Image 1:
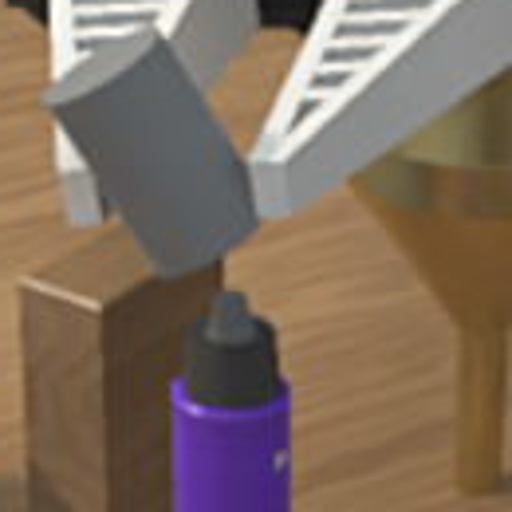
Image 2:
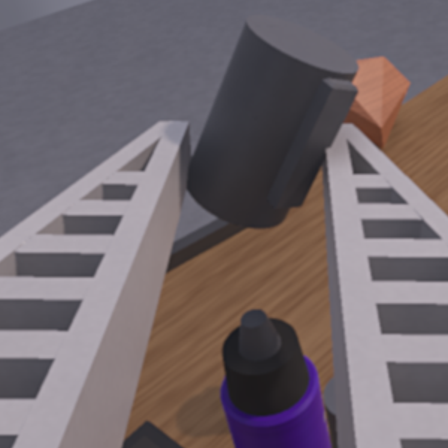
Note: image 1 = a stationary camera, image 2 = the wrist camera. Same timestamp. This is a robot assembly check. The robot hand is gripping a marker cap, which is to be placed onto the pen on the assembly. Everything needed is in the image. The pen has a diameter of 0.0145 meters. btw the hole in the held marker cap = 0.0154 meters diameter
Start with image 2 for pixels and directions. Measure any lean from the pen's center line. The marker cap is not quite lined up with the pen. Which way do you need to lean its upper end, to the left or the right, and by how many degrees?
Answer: To the left, 31°
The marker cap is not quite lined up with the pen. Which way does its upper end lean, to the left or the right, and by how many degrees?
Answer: To the right, 31°
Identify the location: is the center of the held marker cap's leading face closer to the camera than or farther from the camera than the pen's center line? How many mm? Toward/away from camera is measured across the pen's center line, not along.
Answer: 13 mm farther
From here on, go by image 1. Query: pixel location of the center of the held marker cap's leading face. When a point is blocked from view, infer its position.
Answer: (214, 239)
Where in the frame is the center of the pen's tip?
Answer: (231, 295)
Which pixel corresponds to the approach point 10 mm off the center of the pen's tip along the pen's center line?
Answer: (230, 232)
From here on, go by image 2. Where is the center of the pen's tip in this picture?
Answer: (253, 318)
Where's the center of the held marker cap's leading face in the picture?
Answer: (236, 195)
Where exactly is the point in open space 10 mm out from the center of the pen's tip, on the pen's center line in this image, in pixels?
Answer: (242, 270)
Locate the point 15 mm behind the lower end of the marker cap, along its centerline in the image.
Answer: (269, 120)
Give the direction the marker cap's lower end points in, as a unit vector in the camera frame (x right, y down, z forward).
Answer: [-0.39, 0.82, 0.41]
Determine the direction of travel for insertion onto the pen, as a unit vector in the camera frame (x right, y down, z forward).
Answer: [0.14, 0.86, 0.49]
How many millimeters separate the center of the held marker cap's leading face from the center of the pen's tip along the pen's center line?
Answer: 15 mm
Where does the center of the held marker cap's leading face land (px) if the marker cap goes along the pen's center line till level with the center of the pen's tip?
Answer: (252, 267)
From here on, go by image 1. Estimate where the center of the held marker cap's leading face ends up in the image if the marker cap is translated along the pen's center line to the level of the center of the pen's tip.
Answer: (215, 338)
